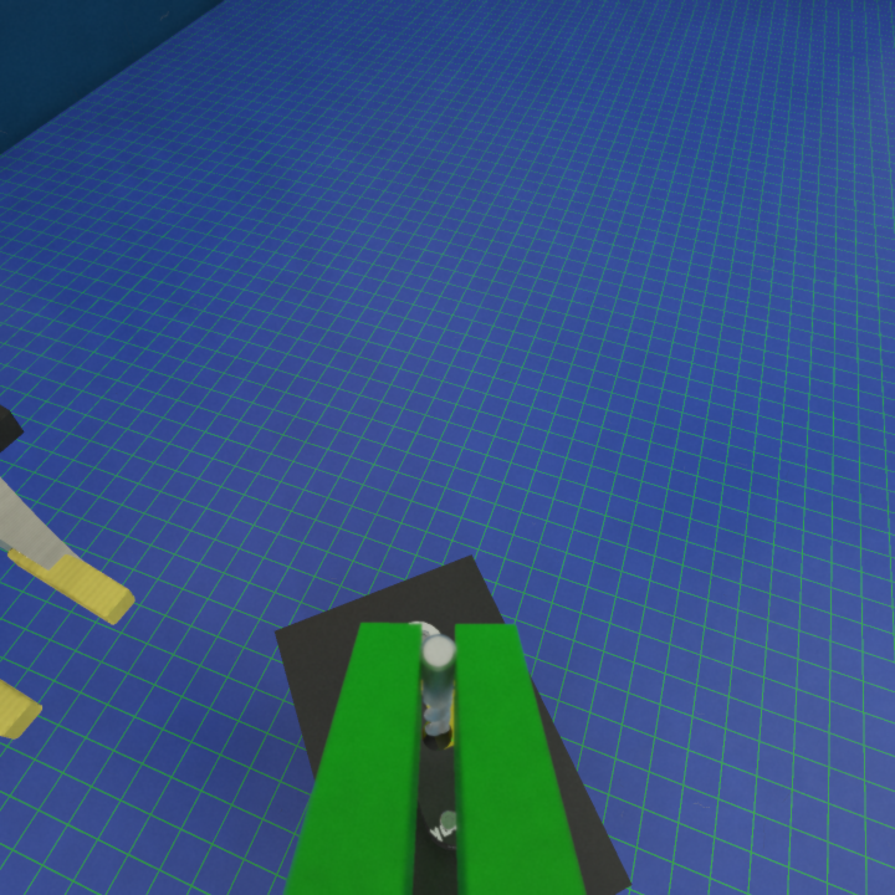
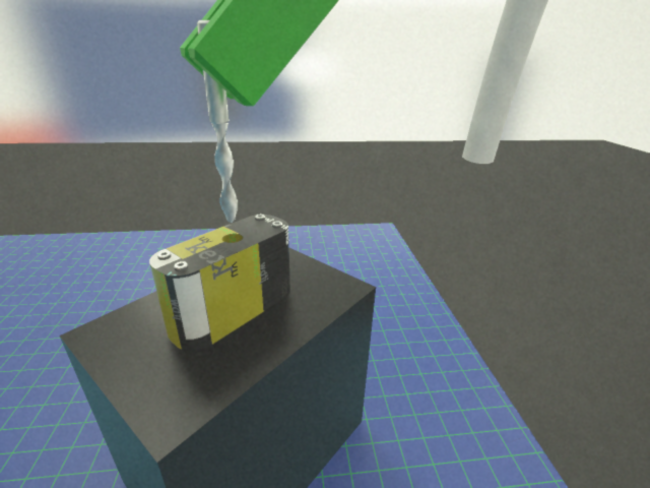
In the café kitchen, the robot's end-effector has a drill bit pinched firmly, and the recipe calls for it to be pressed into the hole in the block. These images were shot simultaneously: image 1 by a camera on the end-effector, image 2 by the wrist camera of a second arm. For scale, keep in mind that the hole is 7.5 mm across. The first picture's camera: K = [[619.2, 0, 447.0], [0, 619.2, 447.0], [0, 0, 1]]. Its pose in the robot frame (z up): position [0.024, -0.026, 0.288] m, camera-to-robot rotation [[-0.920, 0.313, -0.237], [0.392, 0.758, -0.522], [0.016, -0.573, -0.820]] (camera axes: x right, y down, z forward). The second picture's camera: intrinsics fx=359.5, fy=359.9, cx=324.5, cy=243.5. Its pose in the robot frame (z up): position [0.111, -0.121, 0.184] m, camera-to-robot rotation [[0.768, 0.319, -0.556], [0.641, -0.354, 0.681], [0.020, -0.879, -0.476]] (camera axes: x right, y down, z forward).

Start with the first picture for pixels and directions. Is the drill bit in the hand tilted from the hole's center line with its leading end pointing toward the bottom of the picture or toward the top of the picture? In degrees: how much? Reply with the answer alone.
0 deg
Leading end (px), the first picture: (437, 728)
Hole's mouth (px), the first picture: (437, 734)
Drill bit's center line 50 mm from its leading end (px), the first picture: (438, 668)
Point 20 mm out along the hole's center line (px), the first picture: (437, 716)
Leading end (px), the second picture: (230, 219)
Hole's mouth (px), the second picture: (232, 238)
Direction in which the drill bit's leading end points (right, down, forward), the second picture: [-0.02, 0.88, 0.48]
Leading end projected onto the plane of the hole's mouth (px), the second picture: (232, 238)
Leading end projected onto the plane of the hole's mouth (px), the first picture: (437, 734)
